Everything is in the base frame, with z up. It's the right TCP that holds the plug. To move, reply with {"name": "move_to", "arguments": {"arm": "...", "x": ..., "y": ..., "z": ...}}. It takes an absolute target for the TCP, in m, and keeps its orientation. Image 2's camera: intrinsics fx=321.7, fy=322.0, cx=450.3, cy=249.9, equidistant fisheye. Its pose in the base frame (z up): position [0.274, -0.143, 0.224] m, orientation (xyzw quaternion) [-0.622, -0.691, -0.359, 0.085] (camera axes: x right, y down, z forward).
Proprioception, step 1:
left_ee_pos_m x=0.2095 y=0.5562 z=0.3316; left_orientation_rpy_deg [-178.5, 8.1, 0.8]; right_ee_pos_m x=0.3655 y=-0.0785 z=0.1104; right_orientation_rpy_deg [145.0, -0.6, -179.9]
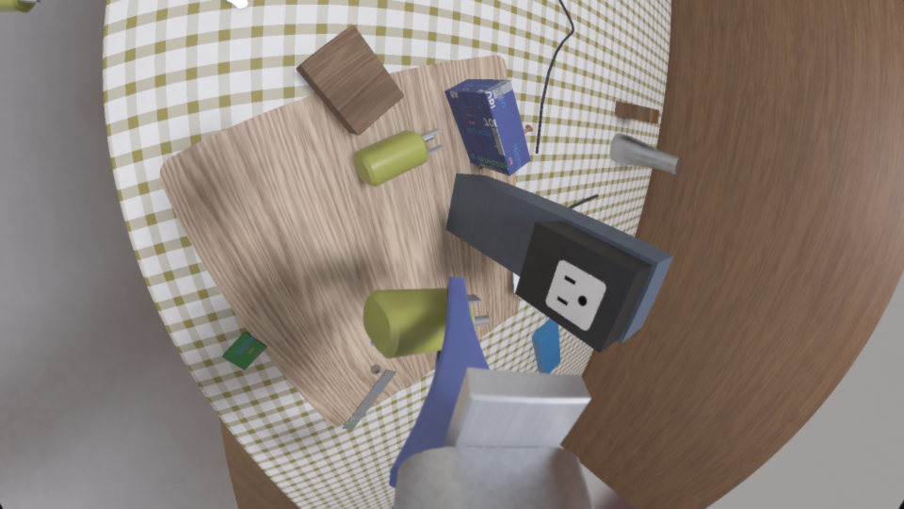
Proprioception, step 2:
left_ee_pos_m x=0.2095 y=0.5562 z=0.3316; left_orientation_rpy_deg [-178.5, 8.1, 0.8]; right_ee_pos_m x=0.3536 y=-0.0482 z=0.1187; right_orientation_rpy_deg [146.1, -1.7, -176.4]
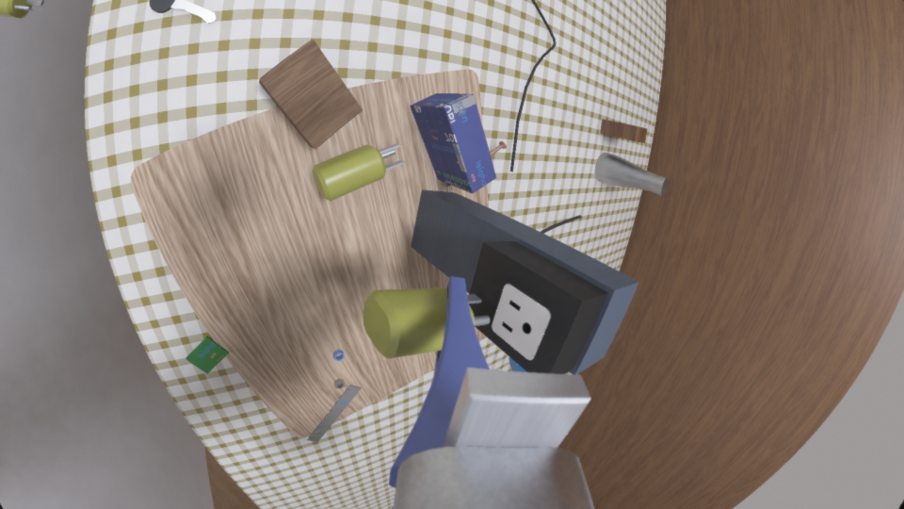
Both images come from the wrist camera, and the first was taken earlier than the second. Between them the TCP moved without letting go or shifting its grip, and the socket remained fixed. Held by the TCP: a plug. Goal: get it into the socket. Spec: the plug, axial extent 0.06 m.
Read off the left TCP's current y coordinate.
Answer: 0.5562 m
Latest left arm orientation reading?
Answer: [-178.5, 8.1, 0.8]
